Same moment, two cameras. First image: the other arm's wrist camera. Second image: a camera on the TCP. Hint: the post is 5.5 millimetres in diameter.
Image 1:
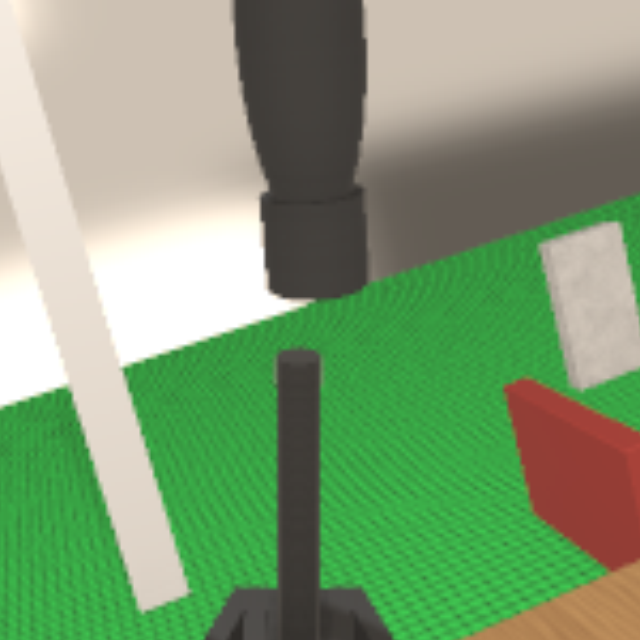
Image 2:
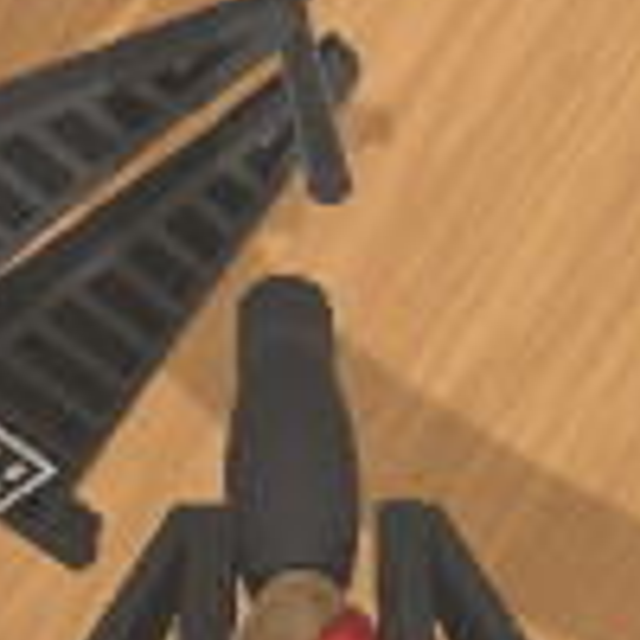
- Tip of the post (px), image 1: (298, 355)
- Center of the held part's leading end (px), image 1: (318, 285)
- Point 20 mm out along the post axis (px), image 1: (298, 194)
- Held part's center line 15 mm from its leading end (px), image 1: (308, 148)
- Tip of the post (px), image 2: (329, 186)
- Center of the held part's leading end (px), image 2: (283, 313)
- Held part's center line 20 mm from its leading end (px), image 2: (289, 426)
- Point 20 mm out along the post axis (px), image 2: (352, 285)
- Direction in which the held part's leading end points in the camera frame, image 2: [-0.05, -0.38, 0.92]
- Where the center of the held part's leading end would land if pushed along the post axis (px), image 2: (274, 251)
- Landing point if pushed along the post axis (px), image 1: (318, 391)

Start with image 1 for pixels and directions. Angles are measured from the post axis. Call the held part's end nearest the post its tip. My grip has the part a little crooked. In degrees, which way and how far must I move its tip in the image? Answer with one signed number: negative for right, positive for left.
4.3°

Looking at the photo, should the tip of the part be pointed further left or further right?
It should be pointed further left.

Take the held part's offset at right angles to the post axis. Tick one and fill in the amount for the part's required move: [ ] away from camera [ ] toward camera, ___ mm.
Away from camera, 11.0 mm

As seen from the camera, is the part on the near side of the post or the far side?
near

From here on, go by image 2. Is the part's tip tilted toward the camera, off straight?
No.

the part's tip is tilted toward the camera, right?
no

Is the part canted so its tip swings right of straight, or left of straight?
Right

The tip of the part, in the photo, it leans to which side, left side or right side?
right

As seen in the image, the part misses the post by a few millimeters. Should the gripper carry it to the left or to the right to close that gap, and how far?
To the right, 8.1 mm
